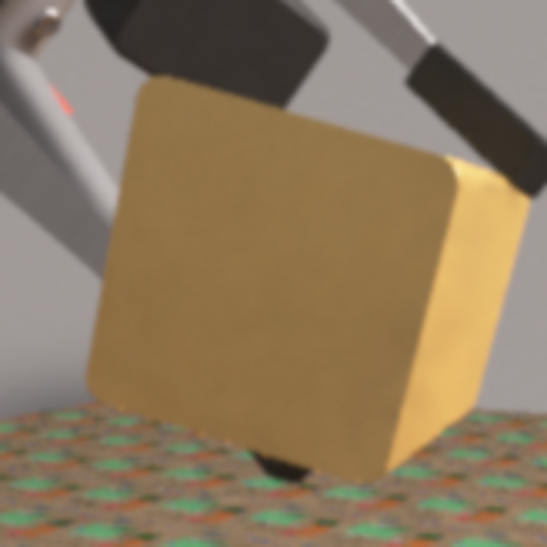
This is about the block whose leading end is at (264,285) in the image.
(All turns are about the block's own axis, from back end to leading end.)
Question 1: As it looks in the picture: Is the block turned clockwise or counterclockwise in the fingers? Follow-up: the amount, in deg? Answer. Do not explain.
counterclockwise, 25.0 degrees

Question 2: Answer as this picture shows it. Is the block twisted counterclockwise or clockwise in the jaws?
counterclockwise
